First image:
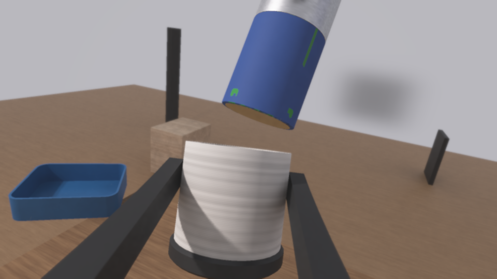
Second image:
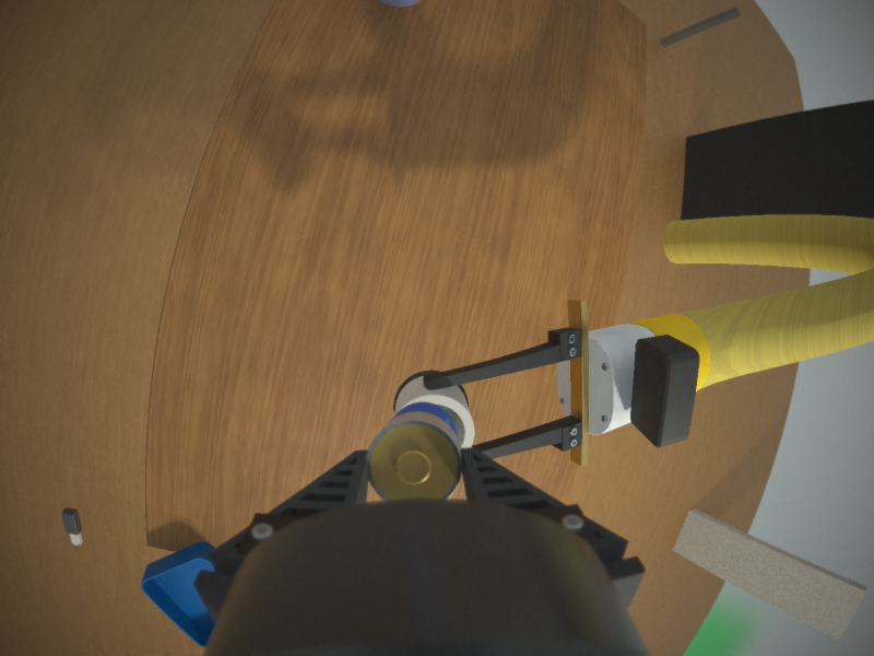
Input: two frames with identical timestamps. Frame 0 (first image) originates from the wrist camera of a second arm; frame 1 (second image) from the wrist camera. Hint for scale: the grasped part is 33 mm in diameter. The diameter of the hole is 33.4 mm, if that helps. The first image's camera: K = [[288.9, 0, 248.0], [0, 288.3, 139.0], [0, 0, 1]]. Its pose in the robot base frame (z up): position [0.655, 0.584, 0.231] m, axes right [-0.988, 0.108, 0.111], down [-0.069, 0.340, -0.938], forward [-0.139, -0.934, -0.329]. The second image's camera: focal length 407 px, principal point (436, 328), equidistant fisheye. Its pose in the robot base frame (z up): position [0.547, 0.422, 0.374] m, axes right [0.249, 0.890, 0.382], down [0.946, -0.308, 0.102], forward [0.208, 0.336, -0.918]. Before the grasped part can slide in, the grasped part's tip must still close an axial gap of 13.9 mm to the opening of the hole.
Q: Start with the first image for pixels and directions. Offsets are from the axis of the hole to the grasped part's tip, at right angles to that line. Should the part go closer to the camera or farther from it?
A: Closer
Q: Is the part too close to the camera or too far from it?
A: Too far
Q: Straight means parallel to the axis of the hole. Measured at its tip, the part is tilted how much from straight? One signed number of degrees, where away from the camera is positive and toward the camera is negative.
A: -2°
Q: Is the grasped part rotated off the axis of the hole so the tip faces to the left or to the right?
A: Left
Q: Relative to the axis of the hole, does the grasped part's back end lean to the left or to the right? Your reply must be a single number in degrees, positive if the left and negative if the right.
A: -14
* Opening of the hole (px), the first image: (238, 147)
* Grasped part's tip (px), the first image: (257, 116)
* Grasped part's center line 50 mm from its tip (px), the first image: (297, 11)
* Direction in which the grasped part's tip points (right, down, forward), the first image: [-0.35, 0.93, -0.05]
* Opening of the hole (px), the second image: (433, 434)
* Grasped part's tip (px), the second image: (422, 435)
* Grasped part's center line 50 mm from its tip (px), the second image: (415, 459)
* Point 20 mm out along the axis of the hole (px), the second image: (434, 450)
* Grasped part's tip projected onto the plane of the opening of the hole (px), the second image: (422, 424)
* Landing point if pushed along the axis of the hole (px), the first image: (253, 148)
